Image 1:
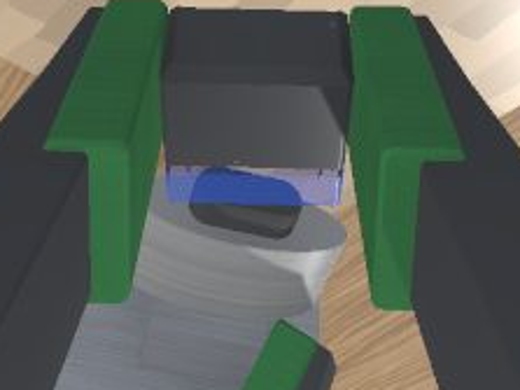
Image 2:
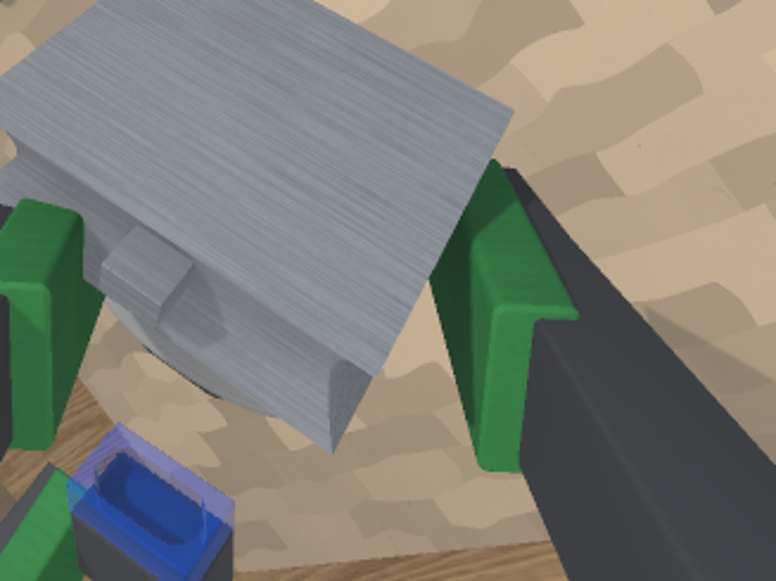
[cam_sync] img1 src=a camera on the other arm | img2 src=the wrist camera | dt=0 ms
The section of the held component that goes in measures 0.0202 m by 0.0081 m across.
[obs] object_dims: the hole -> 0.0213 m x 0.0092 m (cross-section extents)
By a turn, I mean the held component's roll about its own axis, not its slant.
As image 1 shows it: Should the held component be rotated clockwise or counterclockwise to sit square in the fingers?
clockwise
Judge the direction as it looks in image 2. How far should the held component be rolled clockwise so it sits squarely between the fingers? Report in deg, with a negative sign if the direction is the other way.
-28.7
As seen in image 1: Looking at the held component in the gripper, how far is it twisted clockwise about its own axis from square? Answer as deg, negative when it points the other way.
-28.7
